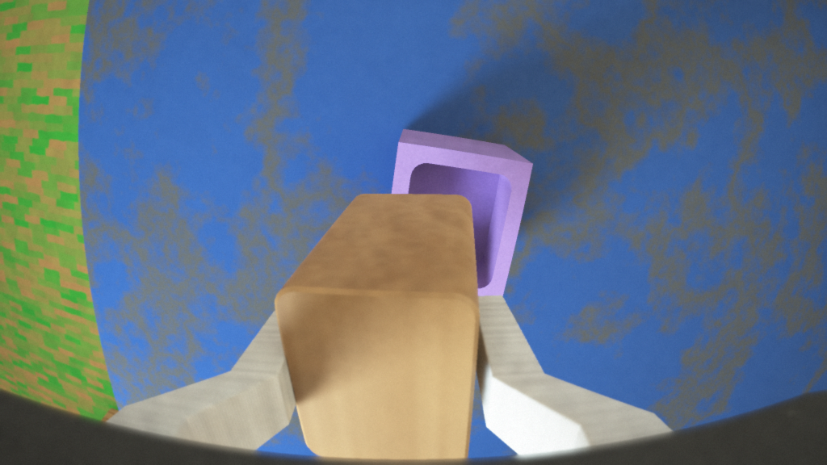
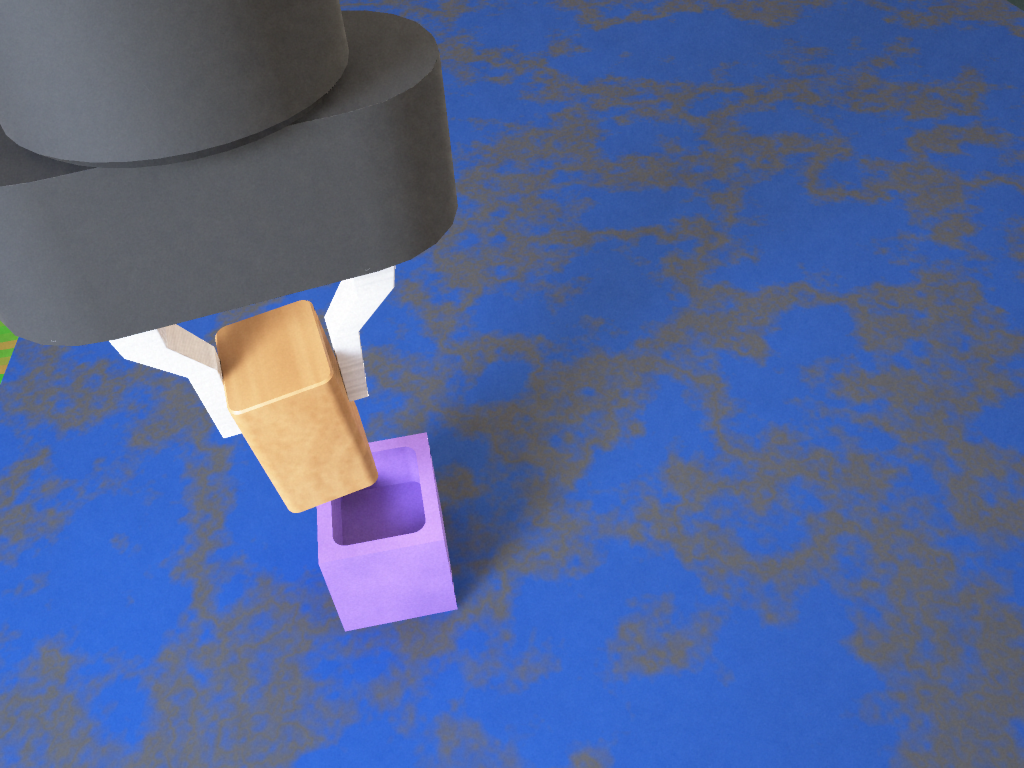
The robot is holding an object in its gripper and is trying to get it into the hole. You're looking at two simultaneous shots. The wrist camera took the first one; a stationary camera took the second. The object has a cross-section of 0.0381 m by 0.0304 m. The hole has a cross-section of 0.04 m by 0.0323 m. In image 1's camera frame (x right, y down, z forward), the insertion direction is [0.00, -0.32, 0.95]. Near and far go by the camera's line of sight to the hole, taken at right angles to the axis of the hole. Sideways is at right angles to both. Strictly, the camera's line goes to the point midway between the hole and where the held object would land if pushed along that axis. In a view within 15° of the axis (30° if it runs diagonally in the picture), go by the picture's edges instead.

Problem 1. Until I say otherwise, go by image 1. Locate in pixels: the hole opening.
(453, 229)
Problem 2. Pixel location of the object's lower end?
(412, 263)
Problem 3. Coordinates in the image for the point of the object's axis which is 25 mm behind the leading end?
(399, 313)
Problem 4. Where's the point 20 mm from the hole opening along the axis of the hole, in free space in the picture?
(459, 252)
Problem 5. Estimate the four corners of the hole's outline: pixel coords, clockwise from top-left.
(412, 160), (514, 176), (489, 290), (395, 278)
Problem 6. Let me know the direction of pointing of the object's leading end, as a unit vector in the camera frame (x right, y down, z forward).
[0.10, -0.35, 0.93]
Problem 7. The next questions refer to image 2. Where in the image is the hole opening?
(376, 493)
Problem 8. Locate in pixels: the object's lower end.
(324, 456)
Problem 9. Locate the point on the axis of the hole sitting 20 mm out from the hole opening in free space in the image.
(366, 457)
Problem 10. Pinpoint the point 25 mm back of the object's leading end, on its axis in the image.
(300, 409)
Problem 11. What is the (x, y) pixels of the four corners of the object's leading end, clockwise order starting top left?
(273, 432), (353, 403), (379, 482), (291, 515)
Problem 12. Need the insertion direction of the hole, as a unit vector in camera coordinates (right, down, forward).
[0.06, 0.71, 0.70]
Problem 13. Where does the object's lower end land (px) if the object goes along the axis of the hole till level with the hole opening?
(340, 505)
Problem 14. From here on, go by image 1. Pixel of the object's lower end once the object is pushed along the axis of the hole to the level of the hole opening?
(413, 230)
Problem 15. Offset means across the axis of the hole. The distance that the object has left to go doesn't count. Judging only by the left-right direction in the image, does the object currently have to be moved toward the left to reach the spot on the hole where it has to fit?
No
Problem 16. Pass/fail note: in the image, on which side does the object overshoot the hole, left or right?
Left
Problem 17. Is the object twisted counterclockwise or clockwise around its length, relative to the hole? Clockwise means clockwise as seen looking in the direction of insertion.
counterclockwise
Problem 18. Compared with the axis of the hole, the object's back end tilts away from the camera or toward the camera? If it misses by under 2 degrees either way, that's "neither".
neither
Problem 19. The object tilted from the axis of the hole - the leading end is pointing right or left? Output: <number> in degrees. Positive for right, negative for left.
6
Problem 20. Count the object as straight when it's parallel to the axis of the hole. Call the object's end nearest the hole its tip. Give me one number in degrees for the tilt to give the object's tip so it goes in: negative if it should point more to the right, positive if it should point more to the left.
+6°
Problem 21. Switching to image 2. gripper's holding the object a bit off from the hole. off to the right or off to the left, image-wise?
to the left
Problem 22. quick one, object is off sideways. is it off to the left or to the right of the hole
to the left
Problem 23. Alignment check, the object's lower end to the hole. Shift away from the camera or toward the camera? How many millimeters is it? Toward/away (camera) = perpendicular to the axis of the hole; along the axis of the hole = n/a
0 mm
